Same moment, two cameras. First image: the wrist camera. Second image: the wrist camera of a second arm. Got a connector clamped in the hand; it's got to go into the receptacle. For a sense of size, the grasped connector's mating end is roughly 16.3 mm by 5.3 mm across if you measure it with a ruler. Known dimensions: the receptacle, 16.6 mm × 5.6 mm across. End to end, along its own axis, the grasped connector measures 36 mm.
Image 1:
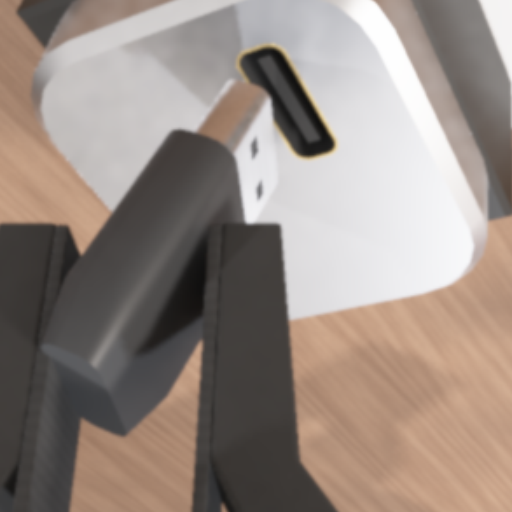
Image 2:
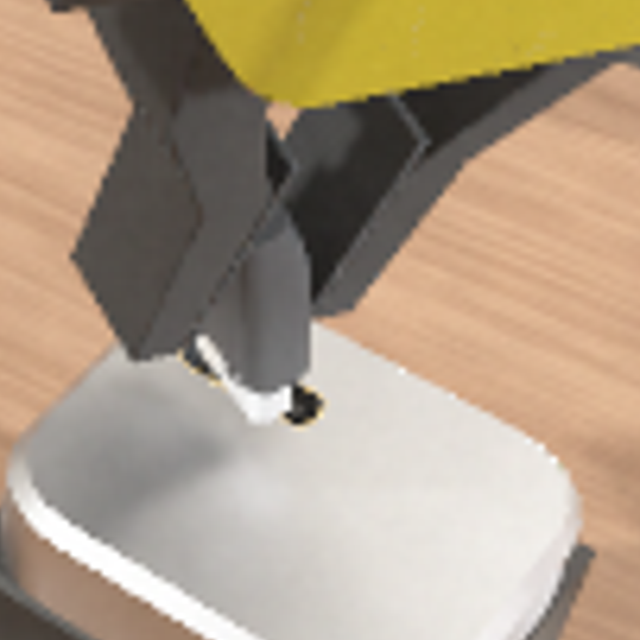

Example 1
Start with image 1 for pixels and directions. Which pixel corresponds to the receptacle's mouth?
(289, 105)
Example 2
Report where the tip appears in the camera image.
(254, 133)
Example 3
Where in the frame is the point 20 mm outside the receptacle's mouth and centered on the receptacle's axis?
(261, 230)
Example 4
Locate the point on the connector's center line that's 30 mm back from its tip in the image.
(117, 344)
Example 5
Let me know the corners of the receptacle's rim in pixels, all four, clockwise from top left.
(233, 56), (277, 41), (340, 149), (299, 161)
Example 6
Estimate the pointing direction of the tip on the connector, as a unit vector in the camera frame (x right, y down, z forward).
[0.41, -0.76, 0.50]
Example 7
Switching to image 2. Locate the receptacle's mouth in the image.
(252, 380)
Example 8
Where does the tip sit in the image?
(237, 362)
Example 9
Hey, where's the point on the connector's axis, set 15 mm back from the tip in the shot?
(232, 291)
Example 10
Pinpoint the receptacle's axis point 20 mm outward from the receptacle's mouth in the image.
(284, 251)
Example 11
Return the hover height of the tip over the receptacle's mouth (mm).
5 mm
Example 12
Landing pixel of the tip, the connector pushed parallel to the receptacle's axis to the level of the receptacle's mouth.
(229, 392)
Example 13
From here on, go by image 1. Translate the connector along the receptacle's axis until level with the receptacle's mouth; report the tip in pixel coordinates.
(261, 106)
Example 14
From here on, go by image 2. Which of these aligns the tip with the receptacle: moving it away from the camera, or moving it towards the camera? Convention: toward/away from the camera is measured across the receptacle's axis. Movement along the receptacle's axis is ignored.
away
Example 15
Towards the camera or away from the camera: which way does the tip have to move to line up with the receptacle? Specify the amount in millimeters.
away, 3 mm
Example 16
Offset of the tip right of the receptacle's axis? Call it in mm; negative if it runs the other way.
-2
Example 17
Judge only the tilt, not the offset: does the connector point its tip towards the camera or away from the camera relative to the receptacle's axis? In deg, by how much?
away, 16°
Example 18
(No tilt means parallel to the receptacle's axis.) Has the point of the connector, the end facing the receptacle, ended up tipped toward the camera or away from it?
Away from it
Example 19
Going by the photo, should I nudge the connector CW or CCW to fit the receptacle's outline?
Nudge it 26° CCW.
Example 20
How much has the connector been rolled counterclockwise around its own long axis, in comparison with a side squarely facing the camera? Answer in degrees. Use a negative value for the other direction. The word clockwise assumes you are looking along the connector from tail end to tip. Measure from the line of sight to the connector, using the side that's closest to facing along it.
29
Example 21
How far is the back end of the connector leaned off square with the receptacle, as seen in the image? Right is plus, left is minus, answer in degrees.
-8°
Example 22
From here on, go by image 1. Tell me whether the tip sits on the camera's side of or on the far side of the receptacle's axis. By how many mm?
far side, 1 mm
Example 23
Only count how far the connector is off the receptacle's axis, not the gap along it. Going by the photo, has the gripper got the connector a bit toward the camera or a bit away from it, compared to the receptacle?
A bit away from the camera, 1 mm.
